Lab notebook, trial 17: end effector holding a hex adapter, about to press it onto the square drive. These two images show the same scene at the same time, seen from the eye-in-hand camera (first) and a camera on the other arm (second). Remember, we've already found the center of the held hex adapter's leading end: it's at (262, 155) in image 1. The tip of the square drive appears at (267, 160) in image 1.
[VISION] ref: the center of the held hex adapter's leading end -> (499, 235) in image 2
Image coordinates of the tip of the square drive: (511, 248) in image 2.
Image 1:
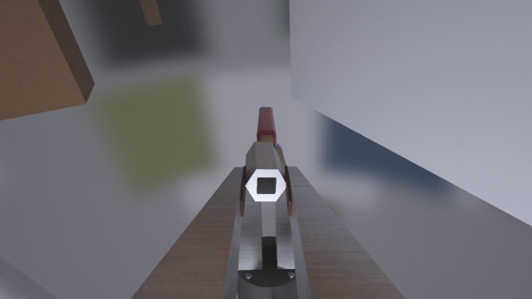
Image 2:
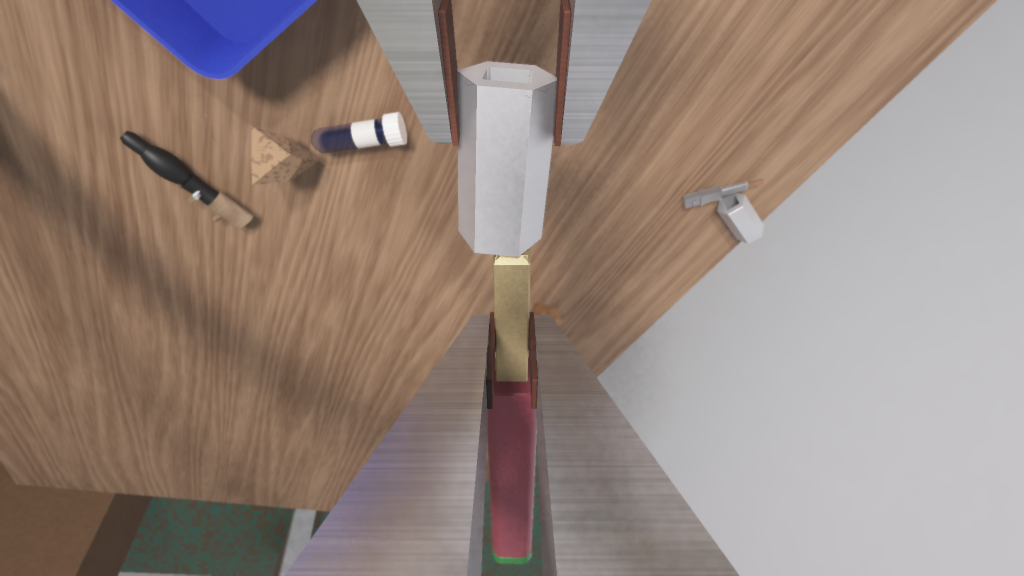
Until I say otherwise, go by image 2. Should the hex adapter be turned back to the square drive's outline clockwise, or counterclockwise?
counterclockwise
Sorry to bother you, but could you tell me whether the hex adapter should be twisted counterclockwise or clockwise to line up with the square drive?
Counterclockwise
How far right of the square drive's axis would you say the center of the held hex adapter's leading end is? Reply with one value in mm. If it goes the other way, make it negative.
-3.1
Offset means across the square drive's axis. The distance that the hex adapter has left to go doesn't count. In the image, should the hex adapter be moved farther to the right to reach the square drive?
Yes
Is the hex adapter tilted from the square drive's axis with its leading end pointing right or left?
Left
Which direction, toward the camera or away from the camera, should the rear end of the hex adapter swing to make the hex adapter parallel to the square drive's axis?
Away
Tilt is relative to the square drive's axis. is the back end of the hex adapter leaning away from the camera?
no
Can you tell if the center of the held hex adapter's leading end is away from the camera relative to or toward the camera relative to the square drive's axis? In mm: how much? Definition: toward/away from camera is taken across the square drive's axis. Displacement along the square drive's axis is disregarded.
Away, 4.5 mm
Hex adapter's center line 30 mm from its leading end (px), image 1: (265, 176)
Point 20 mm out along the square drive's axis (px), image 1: (267, 173)
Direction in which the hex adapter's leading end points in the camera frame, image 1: [-0.07, -0.38, 0.92]
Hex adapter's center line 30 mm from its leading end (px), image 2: (505, 120)
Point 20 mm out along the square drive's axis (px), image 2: (511, 173)
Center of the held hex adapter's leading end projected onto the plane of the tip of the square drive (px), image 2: (499, 239)
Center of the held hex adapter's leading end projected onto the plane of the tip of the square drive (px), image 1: (262, 154)
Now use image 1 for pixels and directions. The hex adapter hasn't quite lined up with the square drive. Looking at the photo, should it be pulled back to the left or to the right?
It should be pulled back to the right.
